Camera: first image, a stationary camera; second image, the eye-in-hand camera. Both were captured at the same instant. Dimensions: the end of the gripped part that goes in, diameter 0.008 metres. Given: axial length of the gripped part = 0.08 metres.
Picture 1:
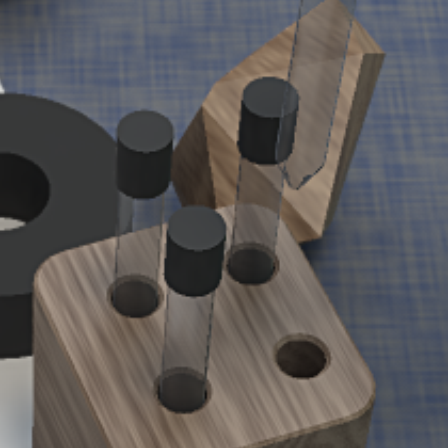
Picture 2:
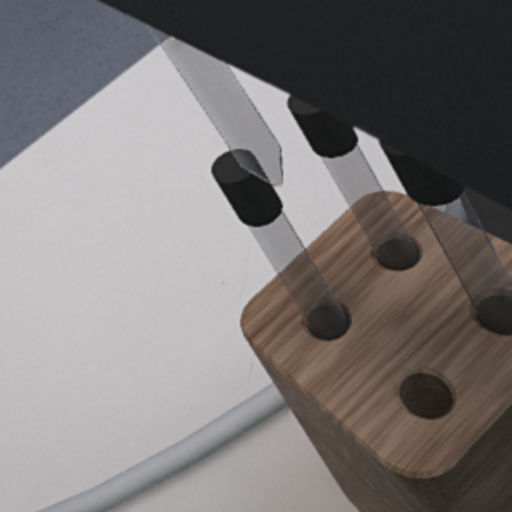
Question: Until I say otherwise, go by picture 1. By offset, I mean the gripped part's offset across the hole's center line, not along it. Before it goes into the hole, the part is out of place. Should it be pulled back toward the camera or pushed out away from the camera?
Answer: Pushed out

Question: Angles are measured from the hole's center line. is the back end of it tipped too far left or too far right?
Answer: right

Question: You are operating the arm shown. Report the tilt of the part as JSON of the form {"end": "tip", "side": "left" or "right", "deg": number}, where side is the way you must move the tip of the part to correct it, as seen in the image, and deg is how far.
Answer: {"end": "tip", "side": "right", "deg": 1.6}

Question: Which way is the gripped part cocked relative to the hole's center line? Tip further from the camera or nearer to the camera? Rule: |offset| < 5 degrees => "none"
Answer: none

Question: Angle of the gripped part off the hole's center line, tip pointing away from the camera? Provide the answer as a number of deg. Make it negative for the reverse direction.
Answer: 2.2
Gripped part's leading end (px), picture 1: (294, 185)
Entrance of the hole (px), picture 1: (301, 356)
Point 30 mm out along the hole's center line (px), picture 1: (317, 248)
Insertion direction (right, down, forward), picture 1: [0.06, 0.62, 0.78]
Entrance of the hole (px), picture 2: (423, 392)
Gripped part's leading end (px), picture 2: (278, 182)
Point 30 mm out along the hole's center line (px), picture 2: (355, 276)
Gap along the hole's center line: 49.6 mm
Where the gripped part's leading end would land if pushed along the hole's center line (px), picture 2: (390, 372)
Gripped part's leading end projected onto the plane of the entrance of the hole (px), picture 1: (270, 369)

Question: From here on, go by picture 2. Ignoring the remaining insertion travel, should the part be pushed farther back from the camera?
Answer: No.

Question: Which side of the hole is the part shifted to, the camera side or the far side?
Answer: The far side, 5.4 mm.
